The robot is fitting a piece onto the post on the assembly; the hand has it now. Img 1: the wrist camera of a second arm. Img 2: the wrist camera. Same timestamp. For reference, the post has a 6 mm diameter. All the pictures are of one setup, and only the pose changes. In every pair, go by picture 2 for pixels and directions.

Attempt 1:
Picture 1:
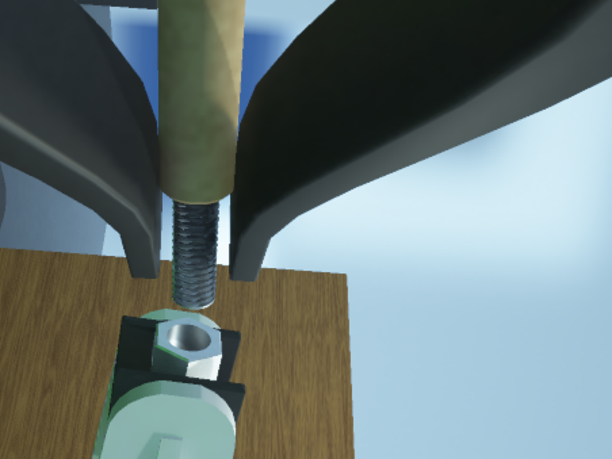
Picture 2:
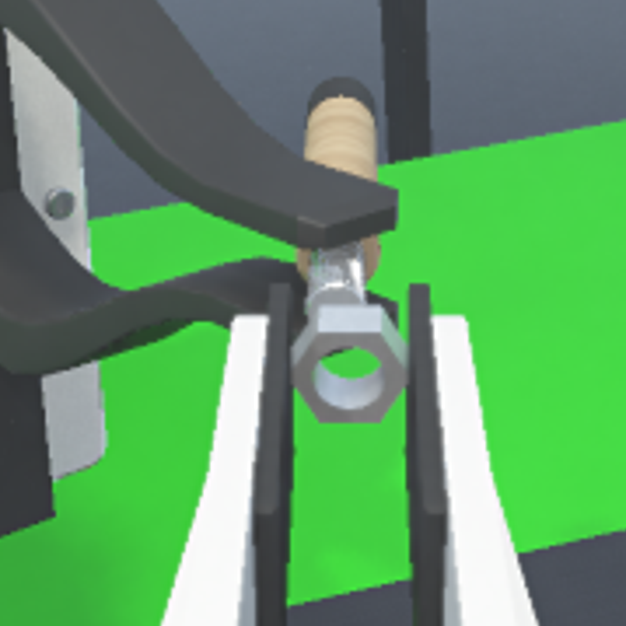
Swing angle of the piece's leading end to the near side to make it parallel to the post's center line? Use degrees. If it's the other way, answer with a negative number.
-8
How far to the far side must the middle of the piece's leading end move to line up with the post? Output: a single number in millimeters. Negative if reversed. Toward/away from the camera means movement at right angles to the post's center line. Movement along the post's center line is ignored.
0
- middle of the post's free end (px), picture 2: [336, 312]
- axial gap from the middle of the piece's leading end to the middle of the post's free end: 8 mm

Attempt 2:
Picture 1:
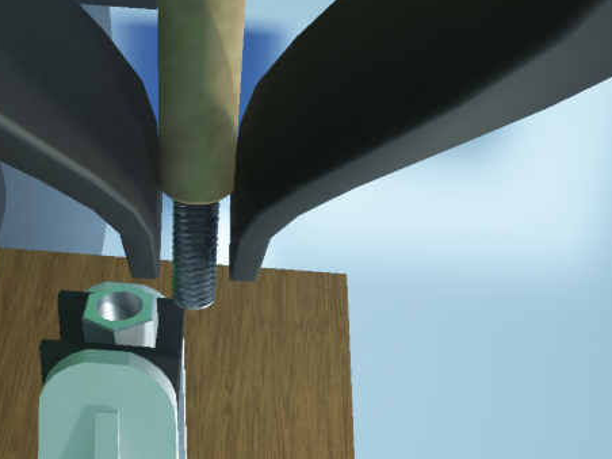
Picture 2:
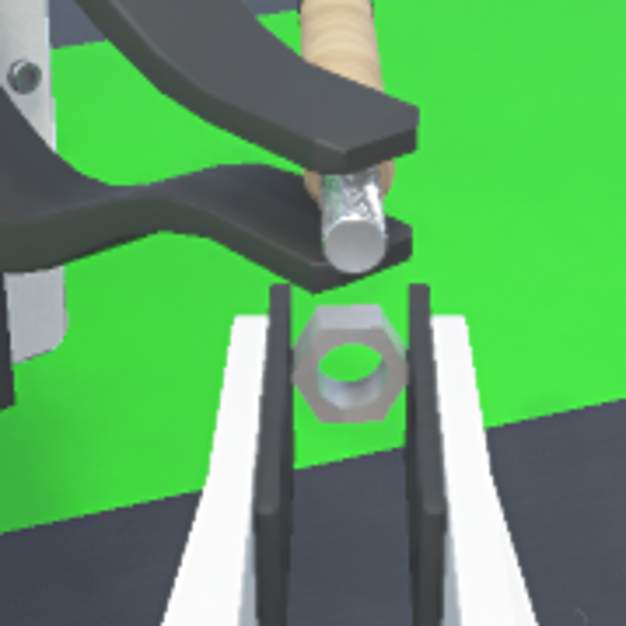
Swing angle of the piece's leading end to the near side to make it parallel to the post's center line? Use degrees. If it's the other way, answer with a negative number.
2
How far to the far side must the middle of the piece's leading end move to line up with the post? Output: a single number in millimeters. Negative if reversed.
-10
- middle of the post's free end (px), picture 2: [355, 245]
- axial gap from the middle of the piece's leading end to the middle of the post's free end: 1 mm

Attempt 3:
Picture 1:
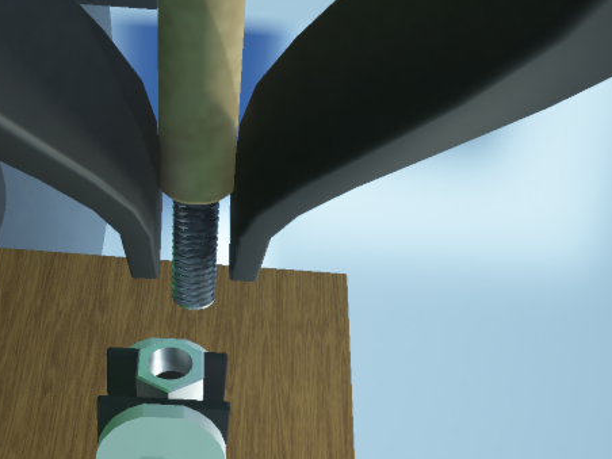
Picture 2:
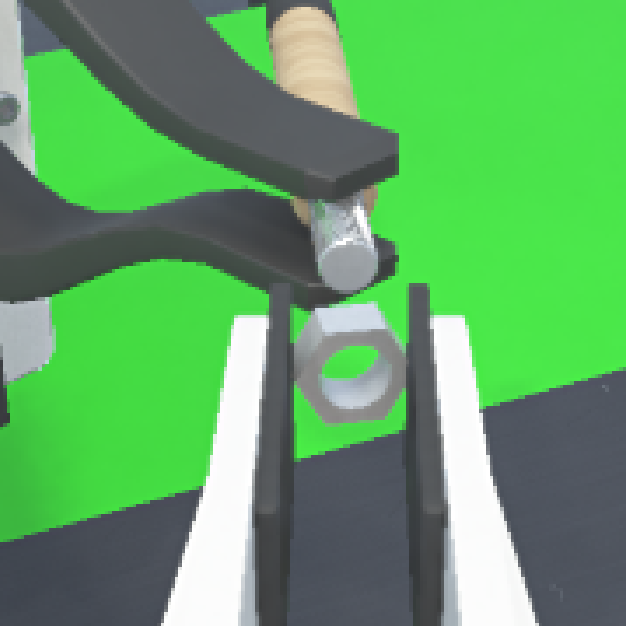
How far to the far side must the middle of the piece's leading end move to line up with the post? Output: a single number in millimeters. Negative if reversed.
-3
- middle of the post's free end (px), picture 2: [348, 267]
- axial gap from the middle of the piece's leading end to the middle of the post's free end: 11 mm

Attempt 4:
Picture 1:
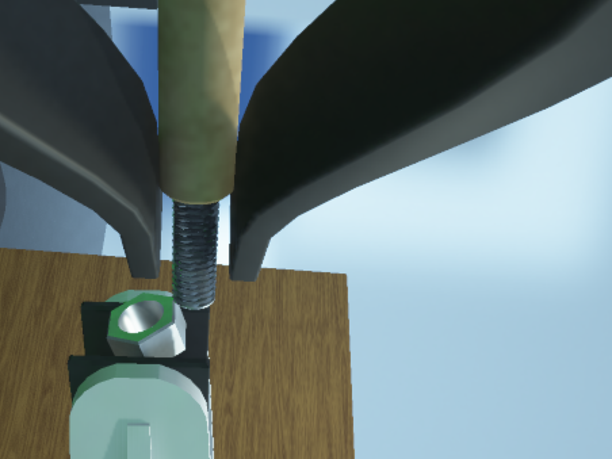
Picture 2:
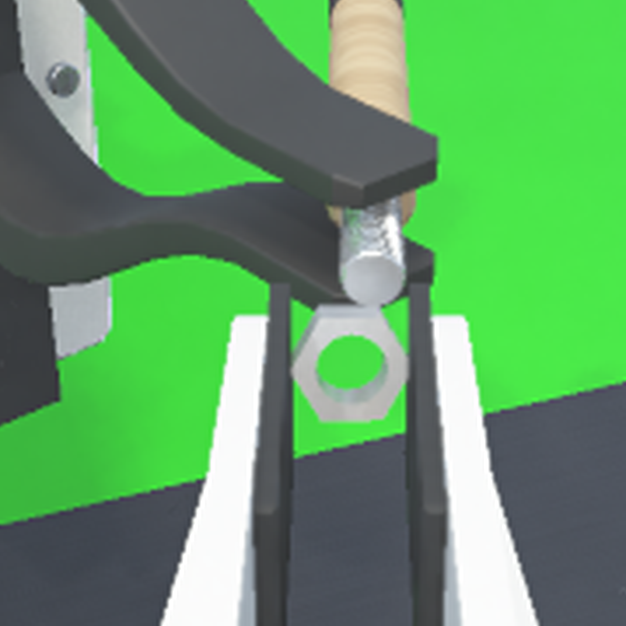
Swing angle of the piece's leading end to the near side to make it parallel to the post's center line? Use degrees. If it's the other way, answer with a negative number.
17
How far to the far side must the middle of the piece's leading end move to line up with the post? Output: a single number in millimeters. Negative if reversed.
-7
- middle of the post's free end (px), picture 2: [373, 280]
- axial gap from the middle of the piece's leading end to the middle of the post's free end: 2 mm

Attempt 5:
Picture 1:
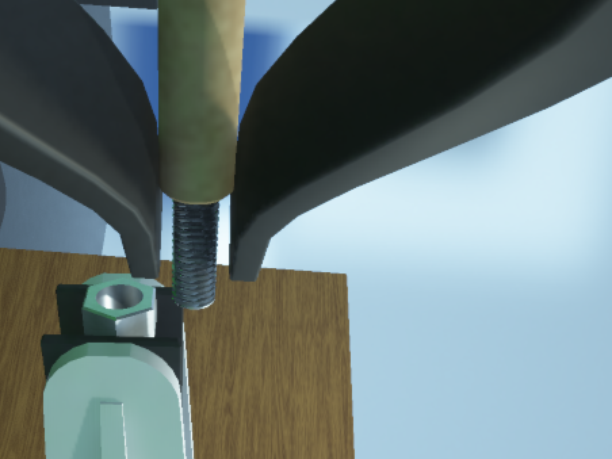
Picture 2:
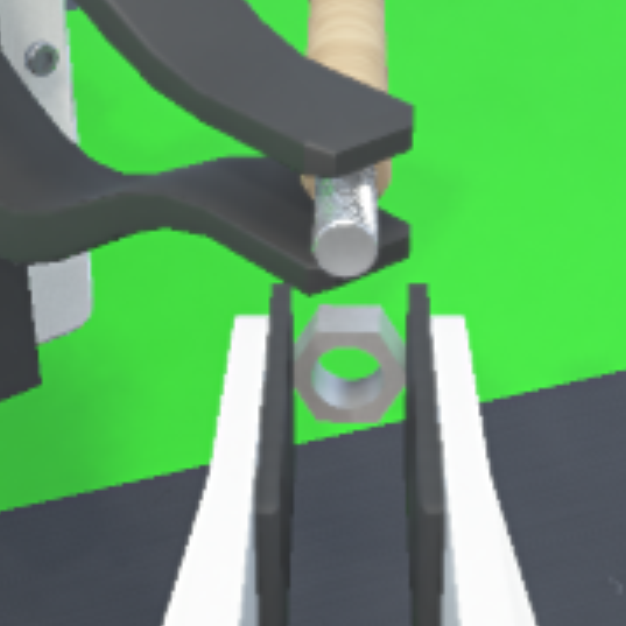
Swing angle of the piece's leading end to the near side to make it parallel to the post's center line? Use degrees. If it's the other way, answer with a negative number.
1
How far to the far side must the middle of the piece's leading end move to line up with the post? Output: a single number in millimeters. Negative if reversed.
-10
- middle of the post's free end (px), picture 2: [345, 250]
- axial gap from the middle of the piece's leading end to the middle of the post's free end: 0 mm
